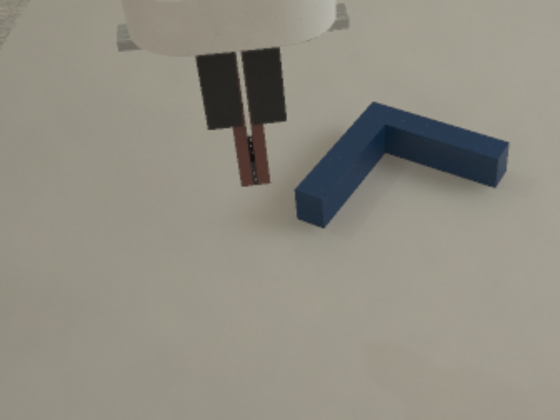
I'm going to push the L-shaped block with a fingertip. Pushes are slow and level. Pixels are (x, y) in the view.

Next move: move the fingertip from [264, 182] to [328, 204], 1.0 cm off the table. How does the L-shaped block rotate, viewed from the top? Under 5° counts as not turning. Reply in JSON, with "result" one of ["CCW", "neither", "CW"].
{"result": "CCW"}

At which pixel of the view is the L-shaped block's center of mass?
[392, 155]
